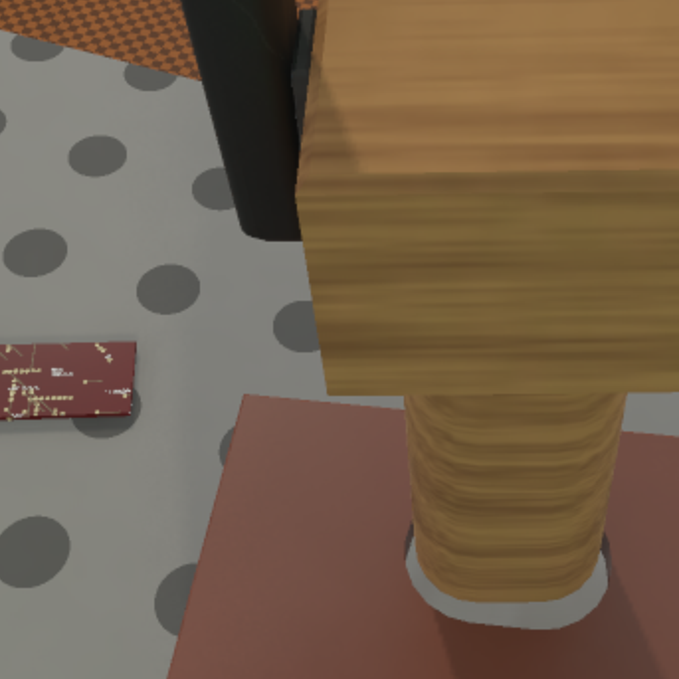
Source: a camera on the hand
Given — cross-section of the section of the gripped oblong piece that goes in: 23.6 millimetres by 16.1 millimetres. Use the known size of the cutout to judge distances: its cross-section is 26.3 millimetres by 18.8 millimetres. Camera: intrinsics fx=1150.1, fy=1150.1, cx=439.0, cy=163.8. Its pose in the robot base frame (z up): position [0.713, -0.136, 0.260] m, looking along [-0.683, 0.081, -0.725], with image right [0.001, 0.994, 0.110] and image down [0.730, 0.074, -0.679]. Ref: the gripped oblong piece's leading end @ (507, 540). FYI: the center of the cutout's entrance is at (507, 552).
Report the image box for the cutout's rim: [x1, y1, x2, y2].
[405, 482, 610, 629]

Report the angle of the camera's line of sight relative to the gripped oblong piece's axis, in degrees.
26

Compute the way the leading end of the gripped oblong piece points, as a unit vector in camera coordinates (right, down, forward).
[0.02, 0.70, 0.72]

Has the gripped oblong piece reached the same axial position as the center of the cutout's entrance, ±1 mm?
yes

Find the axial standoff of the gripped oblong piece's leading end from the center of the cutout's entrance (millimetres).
0

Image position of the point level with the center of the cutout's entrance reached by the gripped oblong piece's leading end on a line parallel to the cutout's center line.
(506, 541)

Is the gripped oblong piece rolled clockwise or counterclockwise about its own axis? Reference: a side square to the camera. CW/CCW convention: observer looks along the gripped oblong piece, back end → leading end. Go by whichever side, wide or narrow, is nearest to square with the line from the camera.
counterclockwise

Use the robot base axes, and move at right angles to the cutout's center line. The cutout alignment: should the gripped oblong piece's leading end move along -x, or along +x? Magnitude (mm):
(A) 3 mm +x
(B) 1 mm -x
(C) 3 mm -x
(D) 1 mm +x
D

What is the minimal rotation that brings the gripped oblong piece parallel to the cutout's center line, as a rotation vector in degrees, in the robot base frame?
[-1, 0, 0]

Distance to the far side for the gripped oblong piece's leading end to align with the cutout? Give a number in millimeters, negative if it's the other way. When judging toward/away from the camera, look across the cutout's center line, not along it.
-1

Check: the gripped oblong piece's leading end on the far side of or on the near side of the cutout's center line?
far side

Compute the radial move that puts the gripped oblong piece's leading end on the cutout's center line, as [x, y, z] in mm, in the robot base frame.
[1.4, 0.1, 0.0]

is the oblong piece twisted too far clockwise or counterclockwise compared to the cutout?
counterclockwise

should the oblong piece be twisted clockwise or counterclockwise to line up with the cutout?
clockwise

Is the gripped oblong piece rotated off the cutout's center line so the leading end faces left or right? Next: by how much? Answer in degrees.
1° right

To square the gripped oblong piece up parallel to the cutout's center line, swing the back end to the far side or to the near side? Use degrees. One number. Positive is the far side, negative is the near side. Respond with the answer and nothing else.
0

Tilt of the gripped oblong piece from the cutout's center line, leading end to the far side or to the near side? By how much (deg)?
0°

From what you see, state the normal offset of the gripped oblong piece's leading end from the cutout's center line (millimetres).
1
